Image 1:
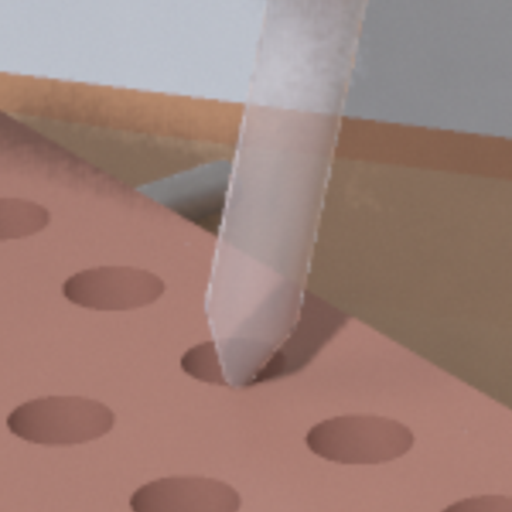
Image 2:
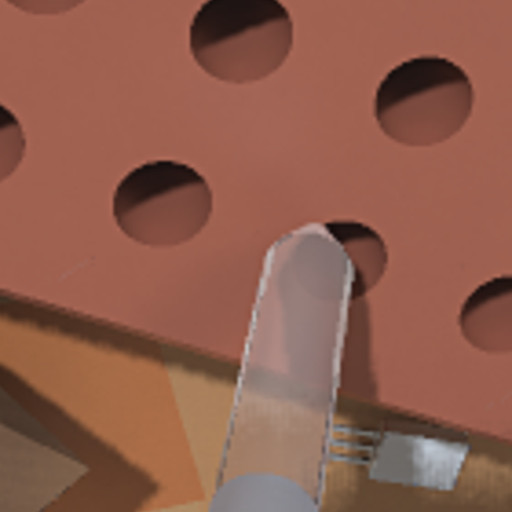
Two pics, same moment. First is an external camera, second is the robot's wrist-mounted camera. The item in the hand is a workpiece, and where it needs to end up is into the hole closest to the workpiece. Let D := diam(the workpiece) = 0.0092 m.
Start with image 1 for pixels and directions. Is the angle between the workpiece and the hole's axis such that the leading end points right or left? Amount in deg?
Left, 10.0°

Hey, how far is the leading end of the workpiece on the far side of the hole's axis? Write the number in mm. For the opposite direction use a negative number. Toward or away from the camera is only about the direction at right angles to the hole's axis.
-5

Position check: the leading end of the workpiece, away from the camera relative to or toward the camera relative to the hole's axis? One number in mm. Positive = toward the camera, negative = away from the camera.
5

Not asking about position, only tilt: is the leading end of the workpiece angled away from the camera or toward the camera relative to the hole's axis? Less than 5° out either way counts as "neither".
Away

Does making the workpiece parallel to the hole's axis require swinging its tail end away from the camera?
Yes
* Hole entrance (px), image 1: (233, 361)
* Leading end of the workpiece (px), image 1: (236, 381)
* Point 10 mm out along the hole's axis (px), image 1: (232, 270)
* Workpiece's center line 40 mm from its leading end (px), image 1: (309, 38)
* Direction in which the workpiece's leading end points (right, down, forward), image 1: [-0.20, 0.85, 0.50]
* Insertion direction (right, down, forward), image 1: [-0.02, 0.92, 0.38]
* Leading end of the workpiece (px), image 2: (315, 231)
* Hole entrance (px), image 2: (339, 261)
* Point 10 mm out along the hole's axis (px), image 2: (354, 313)
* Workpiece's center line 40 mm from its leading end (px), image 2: (275, 452)
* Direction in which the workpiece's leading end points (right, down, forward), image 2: [0.08, -0.50, 0.86]
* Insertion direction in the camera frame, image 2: [-0.14, -0.54, 0.83]
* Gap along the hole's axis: 0 mm
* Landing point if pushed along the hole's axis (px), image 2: (314, 229)
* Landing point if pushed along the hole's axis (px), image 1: (236, 385)

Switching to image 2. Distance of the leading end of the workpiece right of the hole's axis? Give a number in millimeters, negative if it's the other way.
-2

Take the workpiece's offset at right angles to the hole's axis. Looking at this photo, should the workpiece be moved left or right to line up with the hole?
It should be moved right.
